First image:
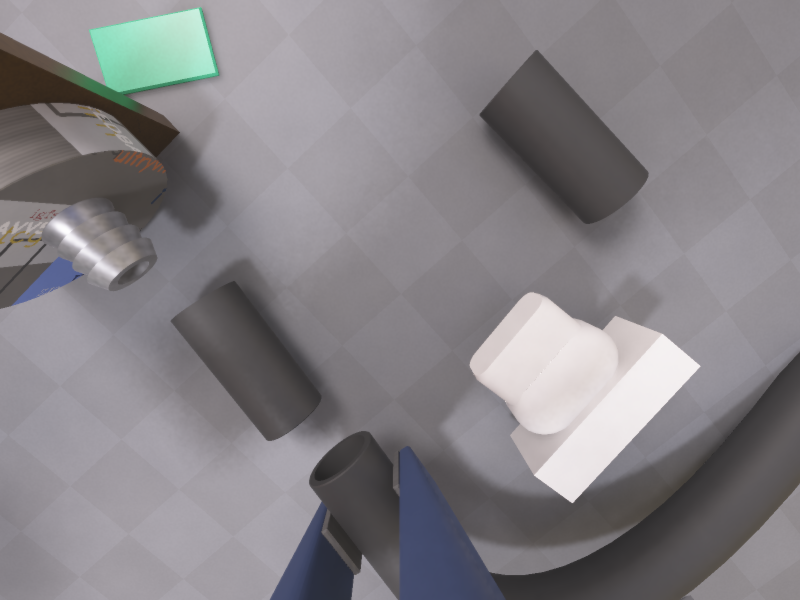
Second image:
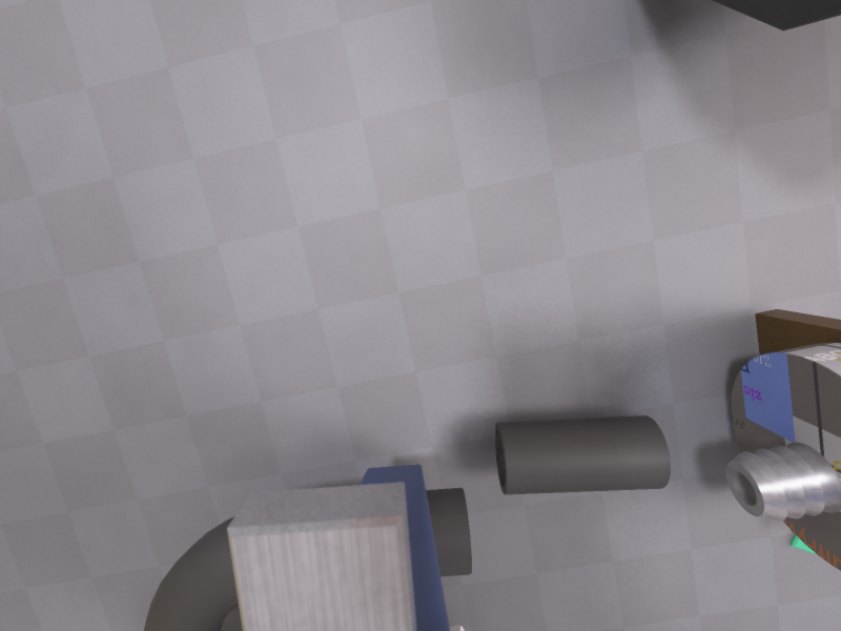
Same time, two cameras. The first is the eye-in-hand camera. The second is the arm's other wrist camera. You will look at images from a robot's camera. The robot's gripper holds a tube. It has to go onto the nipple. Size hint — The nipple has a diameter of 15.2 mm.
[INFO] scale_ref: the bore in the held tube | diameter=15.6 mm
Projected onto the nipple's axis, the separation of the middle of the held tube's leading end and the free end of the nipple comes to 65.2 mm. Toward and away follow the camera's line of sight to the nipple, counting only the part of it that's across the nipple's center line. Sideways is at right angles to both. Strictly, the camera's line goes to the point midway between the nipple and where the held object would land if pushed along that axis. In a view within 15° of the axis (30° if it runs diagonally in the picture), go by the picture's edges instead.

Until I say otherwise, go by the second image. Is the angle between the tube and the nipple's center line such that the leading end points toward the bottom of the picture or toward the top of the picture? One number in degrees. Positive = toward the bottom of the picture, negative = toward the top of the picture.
+5
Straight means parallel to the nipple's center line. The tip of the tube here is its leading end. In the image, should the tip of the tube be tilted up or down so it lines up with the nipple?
up
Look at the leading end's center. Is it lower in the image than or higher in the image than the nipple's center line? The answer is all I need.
higher
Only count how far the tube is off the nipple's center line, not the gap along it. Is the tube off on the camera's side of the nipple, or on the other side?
the other side
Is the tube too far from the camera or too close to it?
Too far from the camera, by 2.4 mm.
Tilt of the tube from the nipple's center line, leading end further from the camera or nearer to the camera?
further
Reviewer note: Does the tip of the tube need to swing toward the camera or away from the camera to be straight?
The tip needs to swing 7° toward the camera.
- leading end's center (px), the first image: (339, 456)
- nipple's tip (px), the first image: (133, 272)
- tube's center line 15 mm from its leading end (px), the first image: (372, 500)
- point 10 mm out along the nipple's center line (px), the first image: (168, 305)
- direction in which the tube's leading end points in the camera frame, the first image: [-0.56, -0.82, -0.13]
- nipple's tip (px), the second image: (743, 488)
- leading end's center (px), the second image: (466, 529)
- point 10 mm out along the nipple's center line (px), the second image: (699, 496)
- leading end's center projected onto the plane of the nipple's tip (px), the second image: (734, 480)
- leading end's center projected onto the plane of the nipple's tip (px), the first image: (142, 271)
